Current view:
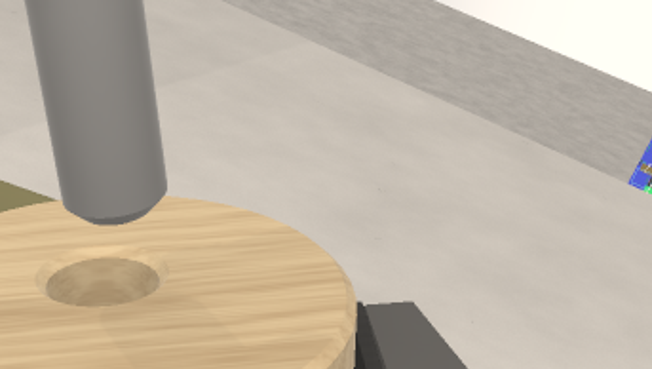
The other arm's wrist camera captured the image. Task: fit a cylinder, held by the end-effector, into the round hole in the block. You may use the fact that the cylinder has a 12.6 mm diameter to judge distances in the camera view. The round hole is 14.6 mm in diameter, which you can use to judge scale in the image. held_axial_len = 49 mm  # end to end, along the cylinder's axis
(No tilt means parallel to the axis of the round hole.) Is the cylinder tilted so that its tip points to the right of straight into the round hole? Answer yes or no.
yes
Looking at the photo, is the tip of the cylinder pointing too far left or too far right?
It's pointing too far right.
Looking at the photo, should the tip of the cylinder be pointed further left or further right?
It should be pointed further left.
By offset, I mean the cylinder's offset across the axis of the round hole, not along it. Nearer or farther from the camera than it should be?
nearer
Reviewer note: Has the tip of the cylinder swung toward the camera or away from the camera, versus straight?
The tip has swung 2° away from the camera.
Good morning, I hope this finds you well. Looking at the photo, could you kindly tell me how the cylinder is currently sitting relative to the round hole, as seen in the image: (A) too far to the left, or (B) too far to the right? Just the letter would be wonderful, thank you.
B
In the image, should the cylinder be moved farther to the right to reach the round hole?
No
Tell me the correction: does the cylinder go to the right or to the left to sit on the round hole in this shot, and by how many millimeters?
To the left, 3 millimeters
